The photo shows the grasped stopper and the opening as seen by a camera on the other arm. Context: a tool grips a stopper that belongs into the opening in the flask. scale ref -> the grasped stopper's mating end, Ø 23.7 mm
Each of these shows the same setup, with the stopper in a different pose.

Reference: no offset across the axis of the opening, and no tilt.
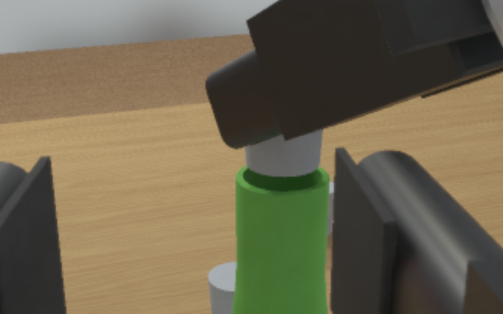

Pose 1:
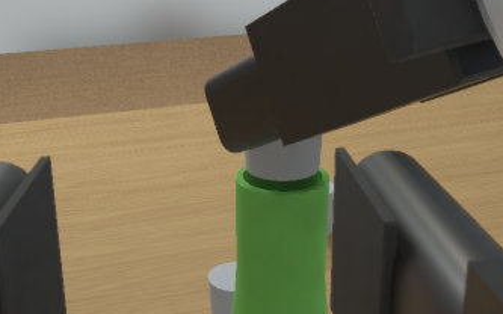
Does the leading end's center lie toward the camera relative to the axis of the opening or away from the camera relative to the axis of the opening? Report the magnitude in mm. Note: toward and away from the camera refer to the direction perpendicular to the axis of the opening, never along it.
0 mm
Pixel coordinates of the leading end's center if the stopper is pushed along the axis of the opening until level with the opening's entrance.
(282, 175)
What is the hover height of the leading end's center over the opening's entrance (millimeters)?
3 mm

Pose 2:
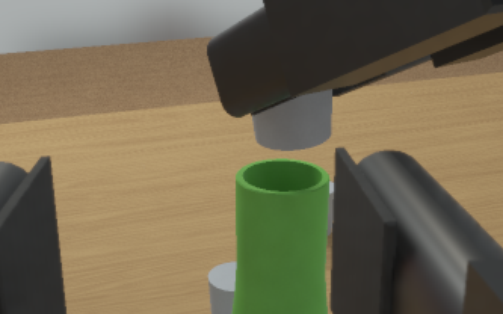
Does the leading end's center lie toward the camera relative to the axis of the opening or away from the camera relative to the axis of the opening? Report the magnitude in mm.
Toward, 3 mm
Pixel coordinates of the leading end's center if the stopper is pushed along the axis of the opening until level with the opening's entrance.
(292, 179)
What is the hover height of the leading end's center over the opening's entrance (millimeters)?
14 mm

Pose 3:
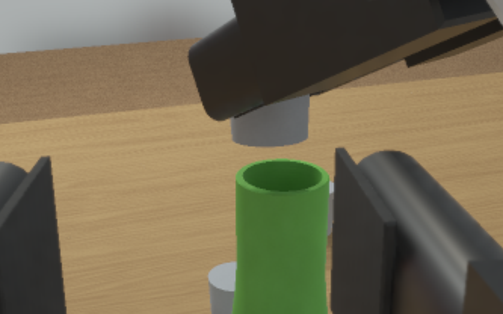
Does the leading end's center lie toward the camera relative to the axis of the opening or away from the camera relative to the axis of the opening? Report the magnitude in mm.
Toward, 3 mm
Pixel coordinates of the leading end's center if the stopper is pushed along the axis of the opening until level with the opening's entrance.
(269, 178)
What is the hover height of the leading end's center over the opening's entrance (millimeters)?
13 mm

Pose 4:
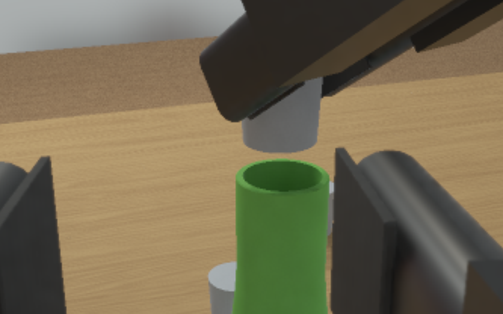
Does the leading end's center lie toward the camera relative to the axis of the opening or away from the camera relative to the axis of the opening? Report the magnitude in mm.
Away, 2 mm
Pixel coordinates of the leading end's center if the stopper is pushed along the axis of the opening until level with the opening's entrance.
(279, 172)
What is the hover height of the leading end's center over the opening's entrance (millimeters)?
11 mm

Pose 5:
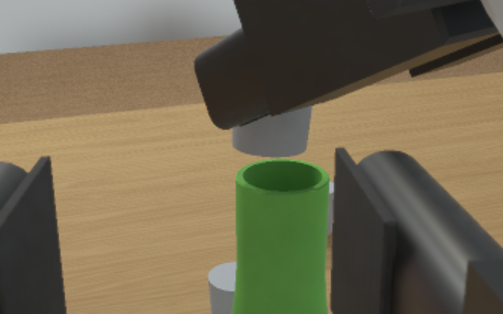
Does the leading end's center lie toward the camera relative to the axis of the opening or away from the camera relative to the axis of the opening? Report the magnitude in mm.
0 mm
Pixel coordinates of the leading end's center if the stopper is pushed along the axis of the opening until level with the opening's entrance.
(268, 175)
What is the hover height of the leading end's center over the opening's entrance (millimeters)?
10 mm

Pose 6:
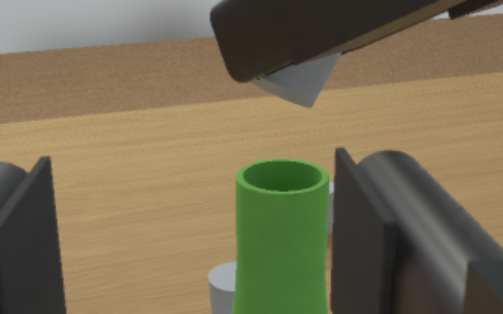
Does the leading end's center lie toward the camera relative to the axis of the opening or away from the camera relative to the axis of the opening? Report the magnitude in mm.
Toward, 2 mm
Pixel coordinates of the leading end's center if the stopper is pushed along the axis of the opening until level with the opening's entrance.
(275, 177)
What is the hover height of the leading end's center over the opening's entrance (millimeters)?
27 mm

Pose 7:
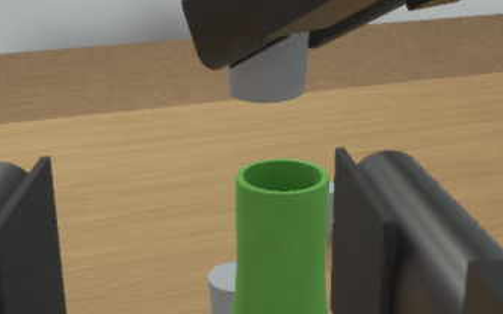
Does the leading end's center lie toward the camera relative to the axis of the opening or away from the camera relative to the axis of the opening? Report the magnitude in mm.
0 mm
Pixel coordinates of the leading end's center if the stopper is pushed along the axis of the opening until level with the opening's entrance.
(265, 175)
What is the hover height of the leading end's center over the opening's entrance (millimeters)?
27 mm
